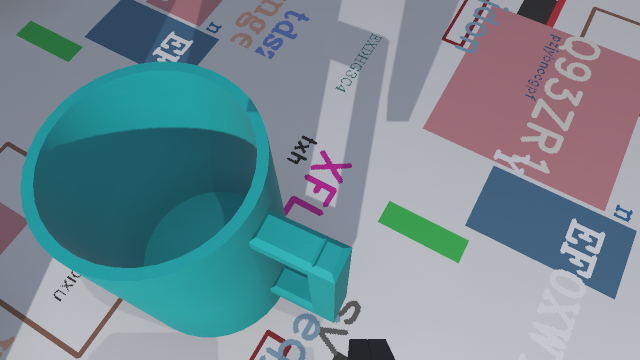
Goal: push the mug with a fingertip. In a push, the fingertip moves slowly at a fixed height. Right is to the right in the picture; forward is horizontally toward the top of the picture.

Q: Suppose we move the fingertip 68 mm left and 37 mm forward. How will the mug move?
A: It slides, and turns clockwise by about 35° (seen from above).
